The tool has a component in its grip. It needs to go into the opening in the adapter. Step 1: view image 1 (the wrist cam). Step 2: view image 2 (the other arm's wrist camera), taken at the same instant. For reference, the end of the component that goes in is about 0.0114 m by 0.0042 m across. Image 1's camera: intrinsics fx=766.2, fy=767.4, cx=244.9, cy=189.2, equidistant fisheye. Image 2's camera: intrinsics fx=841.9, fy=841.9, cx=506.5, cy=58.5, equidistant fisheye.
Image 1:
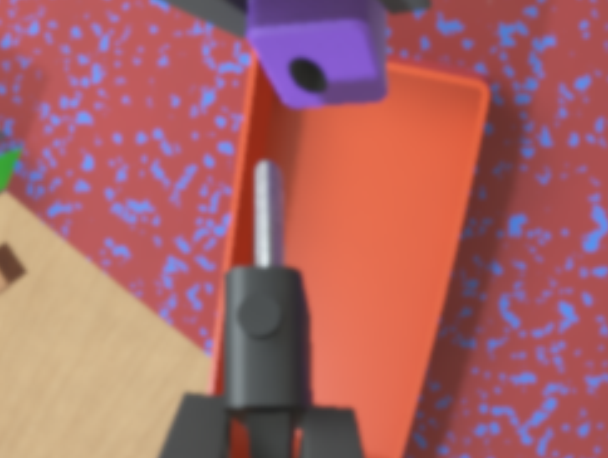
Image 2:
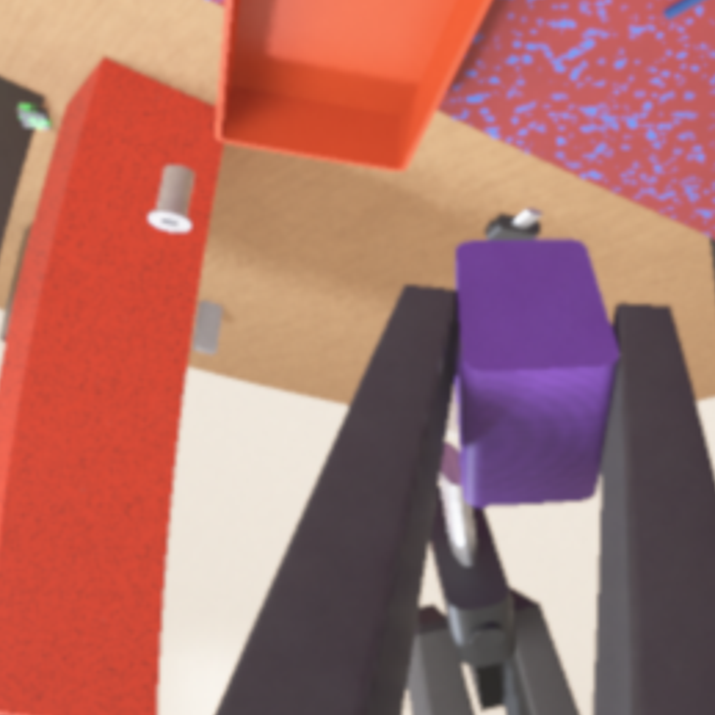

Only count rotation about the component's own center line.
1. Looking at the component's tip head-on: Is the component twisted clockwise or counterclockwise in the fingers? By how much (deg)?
clockwise, 7°
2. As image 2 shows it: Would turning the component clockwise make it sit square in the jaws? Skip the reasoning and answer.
no
